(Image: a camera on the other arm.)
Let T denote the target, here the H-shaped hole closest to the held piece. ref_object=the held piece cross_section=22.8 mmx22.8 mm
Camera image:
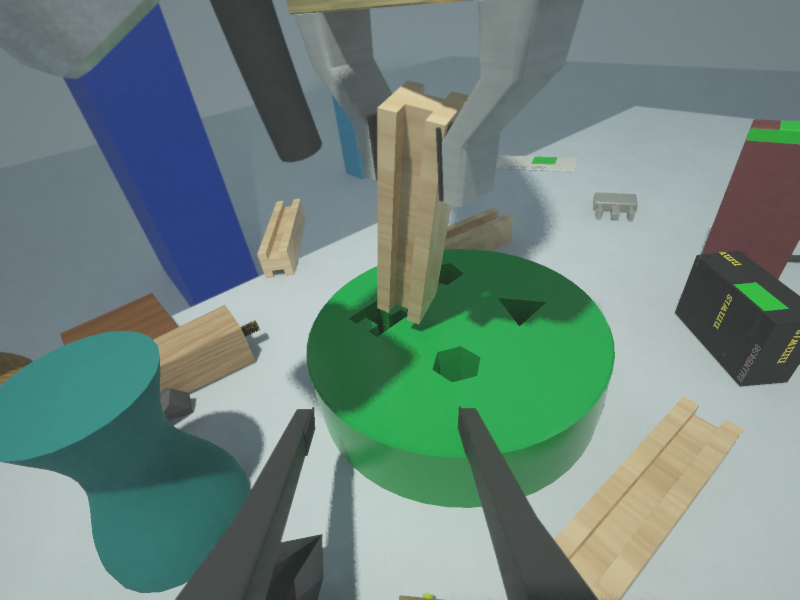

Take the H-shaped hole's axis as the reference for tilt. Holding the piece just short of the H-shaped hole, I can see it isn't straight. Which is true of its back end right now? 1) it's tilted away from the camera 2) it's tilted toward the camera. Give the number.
2
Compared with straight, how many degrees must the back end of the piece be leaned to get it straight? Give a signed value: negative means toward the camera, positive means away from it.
+14°
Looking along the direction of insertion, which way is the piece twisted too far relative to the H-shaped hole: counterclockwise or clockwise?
counterclockwise
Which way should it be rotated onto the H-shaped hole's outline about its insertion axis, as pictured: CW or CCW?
CW
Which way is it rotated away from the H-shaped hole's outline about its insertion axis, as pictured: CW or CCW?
CCW
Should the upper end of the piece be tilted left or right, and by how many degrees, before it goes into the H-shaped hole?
Left, 7 degrees
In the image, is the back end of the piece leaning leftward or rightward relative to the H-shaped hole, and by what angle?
Rightward, 7°
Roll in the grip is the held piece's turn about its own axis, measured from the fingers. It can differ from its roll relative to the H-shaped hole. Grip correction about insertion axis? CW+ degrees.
+21°
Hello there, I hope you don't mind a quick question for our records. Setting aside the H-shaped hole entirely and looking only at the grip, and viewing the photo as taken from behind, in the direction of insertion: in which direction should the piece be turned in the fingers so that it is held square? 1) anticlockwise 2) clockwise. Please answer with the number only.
2
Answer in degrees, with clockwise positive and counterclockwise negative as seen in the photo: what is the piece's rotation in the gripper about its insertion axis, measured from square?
-21°
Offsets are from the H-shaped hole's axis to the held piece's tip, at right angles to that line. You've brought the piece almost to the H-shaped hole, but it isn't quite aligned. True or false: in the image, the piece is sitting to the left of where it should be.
False
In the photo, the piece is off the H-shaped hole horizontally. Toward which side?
The right side
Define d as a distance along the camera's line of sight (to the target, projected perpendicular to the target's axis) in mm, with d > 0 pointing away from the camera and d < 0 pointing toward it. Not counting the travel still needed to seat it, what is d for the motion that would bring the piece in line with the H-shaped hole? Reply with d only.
4.2
